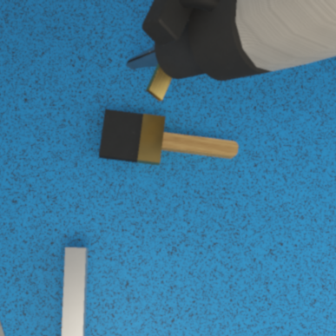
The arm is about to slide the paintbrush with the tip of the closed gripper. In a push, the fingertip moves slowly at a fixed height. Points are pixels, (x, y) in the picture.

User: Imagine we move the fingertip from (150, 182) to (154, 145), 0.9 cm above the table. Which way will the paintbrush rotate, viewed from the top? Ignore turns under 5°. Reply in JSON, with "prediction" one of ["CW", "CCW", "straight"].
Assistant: {"prediction": "straight"}
